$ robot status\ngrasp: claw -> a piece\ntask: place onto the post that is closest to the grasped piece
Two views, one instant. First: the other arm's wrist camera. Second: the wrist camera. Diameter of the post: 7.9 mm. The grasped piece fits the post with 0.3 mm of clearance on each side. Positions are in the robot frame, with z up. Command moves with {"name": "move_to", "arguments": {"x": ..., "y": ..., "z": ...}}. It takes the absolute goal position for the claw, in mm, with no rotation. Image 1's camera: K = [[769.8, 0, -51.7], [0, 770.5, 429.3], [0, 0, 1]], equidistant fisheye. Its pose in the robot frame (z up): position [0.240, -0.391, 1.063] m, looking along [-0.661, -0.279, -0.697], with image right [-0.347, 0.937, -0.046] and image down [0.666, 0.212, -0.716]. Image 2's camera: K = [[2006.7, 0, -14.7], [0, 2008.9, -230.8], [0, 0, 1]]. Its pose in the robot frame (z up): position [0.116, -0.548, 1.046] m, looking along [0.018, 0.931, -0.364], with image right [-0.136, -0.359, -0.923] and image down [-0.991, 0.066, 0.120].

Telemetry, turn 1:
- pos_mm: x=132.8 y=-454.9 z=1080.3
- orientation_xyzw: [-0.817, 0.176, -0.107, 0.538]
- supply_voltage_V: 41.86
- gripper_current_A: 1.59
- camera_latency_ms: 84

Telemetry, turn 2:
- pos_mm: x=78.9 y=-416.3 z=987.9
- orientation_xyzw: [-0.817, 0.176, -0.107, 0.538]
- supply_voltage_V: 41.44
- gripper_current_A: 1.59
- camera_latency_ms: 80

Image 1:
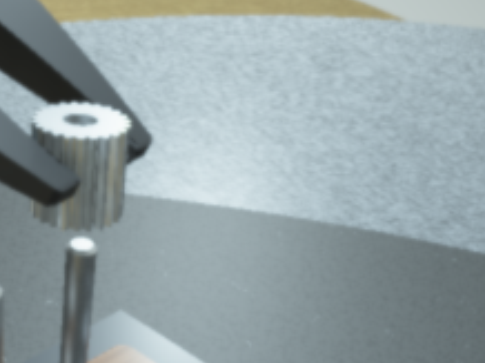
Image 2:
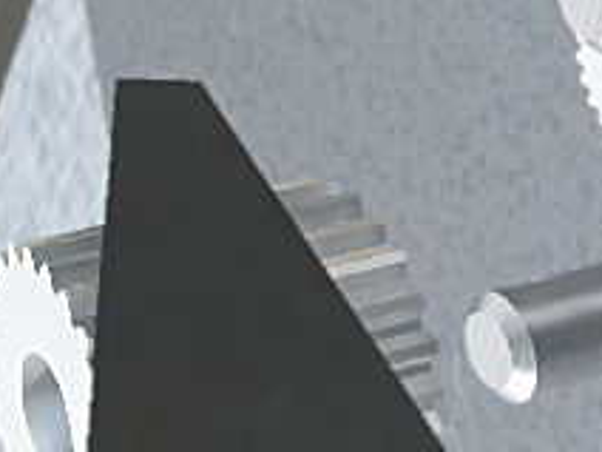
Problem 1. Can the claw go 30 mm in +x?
{"name": "move_to", "arguments": {"x": 108.9, "y": -416.3, "z": 987.9}}

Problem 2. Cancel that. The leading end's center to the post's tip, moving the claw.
{"name": "move_to", "arguments": {"x": 75.1, "y": -415.3, "z": 976.2}}

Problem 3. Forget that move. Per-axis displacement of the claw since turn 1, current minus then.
x=-53.9 y=38.6 z=-92.4
